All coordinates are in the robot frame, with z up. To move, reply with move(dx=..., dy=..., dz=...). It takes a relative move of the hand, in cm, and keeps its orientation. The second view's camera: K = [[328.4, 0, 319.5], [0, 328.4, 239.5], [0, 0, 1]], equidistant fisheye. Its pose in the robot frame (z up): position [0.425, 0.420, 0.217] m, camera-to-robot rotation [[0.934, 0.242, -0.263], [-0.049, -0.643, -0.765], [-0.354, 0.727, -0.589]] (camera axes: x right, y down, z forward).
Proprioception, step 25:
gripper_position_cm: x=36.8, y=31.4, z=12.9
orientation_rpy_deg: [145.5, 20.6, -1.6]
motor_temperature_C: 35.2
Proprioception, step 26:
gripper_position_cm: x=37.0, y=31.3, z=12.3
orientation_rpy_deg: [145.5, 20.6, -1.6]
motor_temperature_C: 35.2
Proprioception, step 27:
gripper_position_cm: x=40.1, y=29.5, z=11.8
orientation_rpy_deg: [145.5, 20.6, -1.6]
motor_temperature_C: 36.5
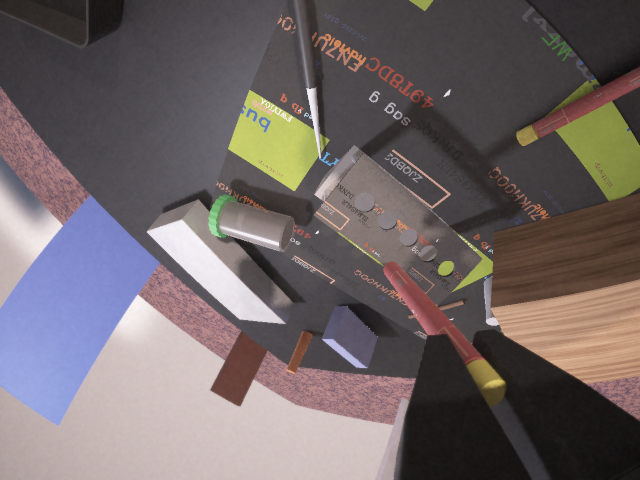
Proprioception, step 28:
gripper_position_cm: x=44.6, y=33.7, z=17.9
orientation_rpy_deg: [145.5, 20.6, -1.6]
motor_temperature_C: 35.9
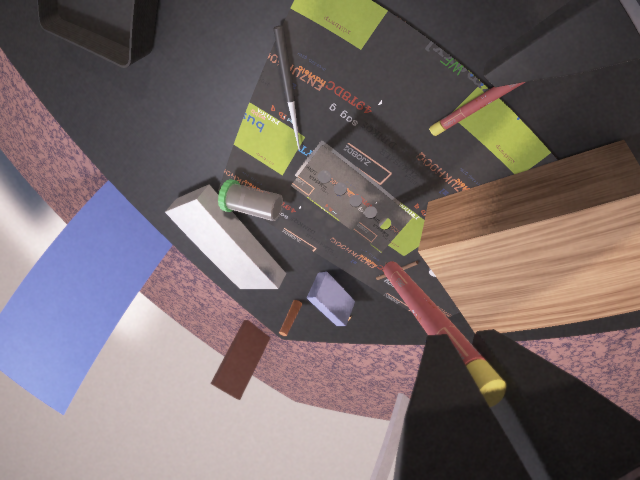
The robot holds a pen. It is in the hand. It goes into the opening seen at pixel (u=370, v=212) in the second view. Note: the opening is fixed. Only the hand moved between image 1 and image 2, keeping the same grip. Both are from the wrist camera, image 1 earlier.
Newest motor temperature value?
35.9 C
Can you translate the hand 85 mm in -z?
move(dx=0.0, dy=0.0, dz=-8.5)
